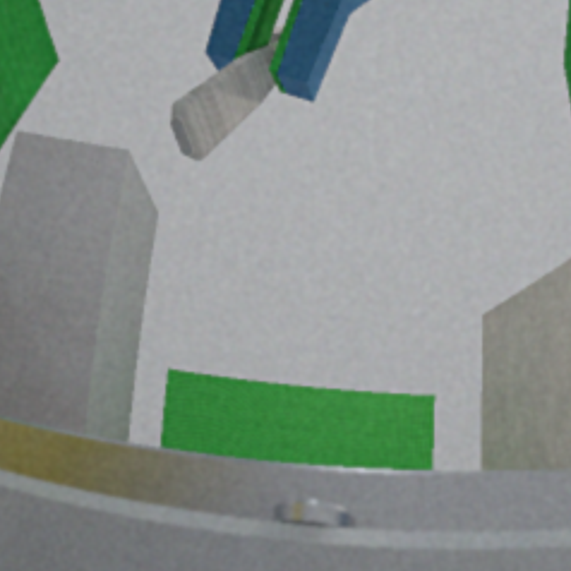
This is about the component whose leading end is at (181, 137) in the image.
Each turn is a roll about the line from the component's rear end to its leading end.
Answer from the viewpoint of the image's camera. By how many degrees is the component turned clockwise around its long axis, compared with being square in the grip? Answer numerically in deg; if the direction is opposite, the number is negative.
-32
